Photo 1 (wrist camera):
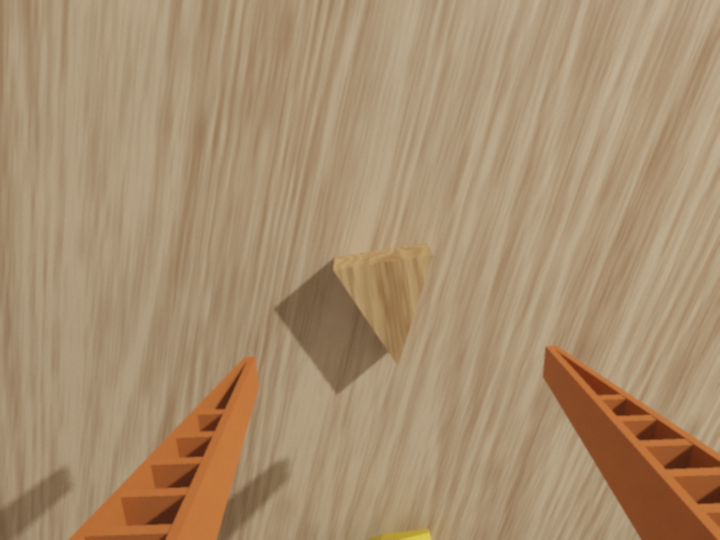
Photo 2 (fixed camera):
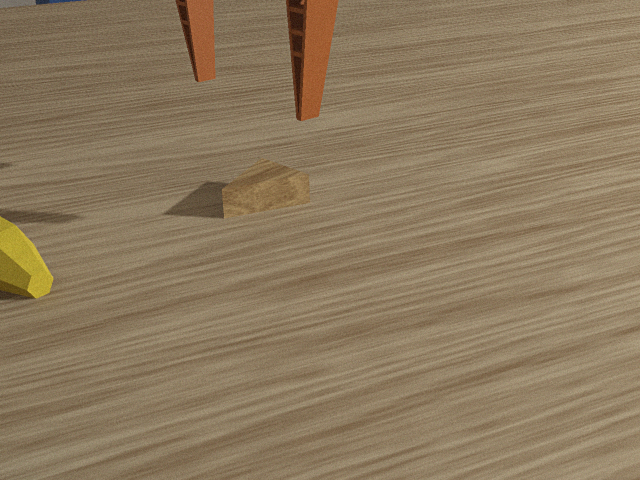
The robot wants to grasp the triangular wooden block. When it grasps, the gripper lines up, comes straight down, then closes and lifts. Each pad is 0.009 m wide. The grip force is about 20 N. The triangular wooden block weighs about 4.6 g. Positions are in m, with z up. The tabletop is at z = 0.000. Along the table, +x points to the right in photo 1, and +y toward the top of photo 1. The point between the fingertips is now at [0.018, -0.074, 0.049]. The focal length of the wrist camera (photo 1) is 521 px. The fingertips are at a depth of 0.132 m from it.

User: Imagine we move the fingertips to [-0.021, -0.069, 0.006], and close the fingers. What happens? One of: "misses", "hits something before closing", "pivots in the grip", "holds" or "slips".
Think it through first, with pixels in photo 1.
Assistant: Open fingertips: [156, 295] and [379, 287]
Their height above the table: 0.006 m
Way in: a finger hits the triangular wooden block at [389, 306].
Answer: hits something before closing
